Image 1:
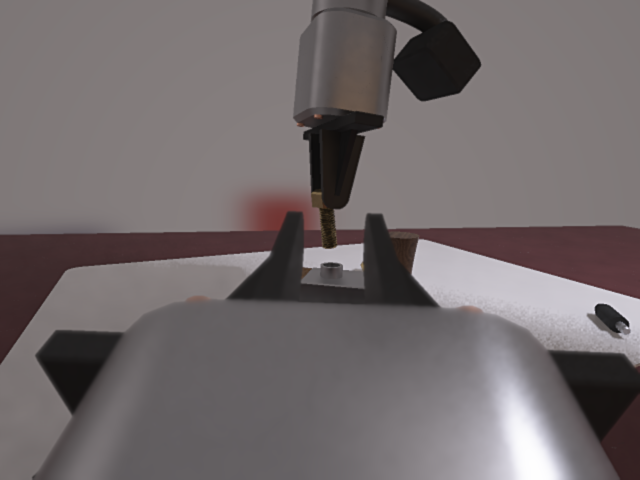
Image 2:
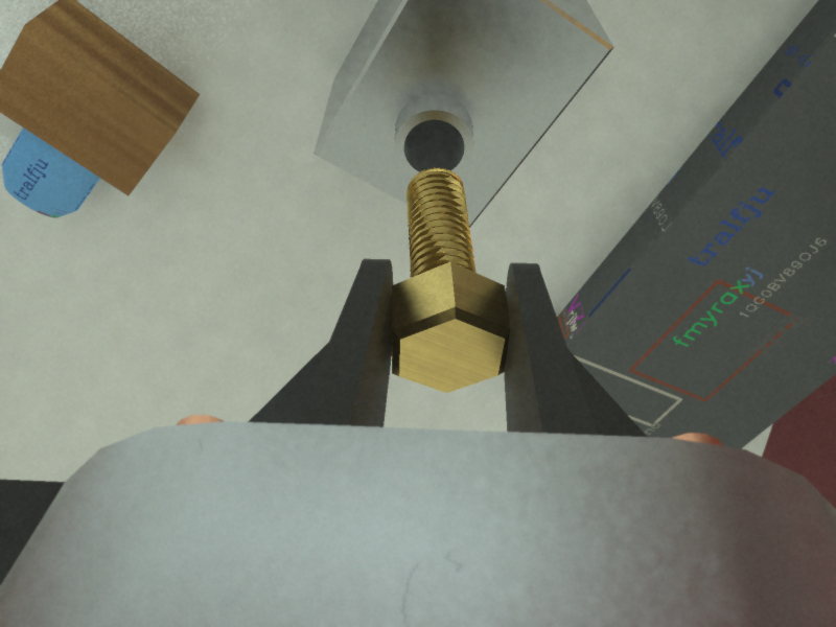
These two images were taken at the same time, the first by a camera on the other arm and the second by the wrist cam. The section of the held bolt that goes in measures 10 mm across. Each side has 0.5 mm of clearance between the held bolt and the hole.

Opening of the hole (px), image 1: [331, 265]
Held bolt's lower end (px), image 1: [329, 246]
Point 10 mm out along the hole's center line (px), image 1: [331, 249]
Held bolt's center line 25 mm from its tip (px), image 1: [326, 208]
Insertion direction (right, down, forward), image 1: [-0.02, 0.98, 0.20]
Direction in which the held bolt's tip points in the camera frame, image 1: [0.09, 0.95, 0.29]
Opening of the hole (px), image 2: [434, 148]
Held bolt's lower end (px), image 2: [435, 190]
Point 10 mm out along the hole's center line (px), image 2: [434, 175]
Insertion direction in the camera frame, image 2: [0.01, -0.64, 0.77]
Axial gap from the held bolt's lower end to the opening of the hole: 12.2 mm
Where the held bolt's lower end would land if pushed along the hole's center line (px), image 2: [434, 156]
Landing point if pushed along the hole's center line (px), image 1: [329, 265]

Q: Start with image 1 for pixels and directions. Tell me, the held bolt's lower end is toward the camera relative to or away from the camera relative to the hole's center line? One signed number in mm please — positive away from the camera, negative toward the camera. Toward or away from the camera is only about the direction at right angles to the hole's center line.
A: -0.7

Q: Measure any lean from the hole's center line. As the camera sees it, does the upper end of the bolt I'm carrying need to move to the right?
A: Yes

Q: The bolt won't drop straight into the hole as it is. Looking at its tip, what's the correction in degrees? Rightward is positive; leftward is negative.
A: -6°

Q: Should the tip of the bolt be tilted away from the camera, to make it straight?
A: No

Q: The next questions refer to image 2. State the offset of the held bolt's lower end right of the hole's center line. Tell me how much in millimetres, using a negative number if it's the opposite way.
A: 0.1
